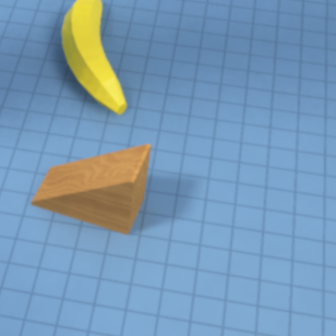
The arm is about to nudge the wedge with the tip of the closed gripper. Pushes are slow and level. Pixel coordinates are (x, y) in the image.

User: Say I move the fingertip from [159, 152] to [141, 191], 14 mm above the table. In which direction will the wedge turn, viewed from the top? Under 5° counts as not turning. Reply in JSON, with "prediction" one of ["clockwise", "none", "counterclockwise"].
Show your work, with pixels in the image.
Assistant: In the image, it goes mostly down.
The center of mass is at [103, 188].
The push's line passes right of the center of mass.
Pushing down, right of the center of mass, turns it clockwise.
Answer: {"prediction": "clockwise"}
